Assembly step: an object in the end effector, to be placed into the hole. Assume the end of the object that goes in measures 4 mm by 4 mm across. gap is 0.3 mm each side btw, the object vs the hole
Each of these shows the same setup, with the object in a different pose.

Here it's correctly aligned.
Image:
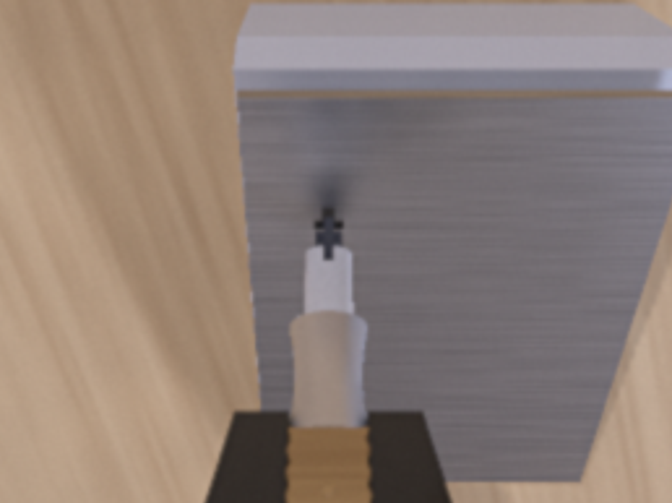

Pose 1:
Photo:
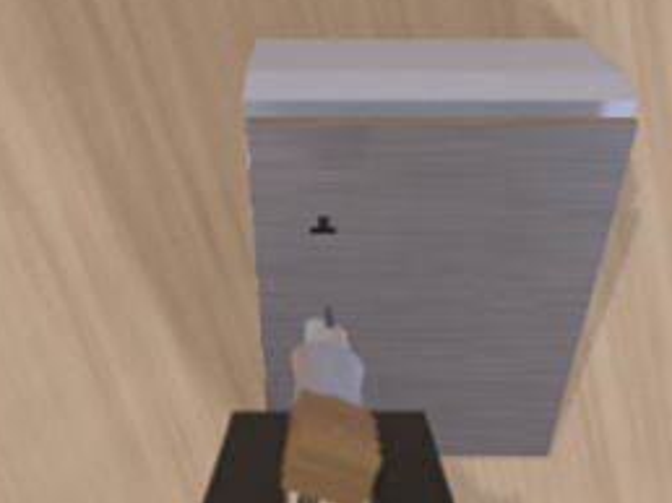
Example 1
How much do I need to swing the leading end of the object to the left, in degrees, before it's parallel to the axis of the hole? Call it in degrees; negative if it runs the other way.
-1
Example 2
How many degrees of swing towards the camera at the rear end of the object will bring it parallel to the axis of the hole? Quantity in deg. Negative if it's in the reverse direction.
-29
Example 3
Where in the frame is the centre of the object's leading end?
(325, 318)
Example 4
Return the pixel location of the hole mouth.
(323, 225)

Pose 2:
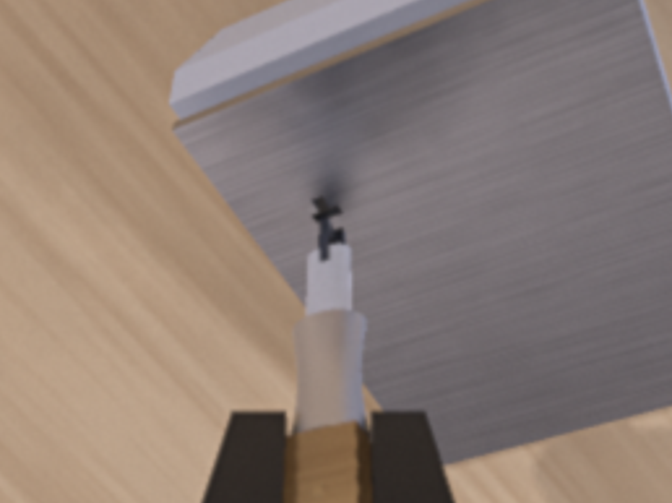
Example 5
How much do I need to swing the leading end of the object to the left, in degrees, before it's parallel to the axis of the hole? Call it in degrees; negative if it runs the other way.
0
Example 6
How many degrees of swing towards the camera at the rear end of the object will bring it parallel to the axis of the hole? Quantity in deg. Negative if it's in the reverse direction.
0
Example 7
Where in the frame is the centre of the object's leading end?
(328, 227)
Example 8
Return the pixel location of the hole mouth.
(322, 208)

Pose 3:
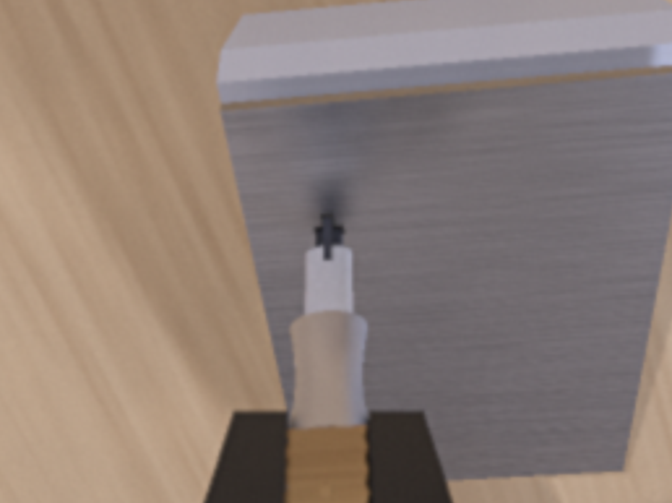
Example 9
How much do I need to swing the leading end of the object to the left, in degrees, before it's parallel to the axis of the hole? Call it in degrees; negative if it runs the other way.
0
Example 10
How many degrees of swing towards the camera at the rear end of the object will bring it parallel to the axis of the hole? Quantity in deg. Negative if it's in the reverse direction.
0
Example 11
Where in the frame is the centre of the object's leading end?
(328, 227)
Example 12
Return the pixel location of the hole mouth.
(328, 224)
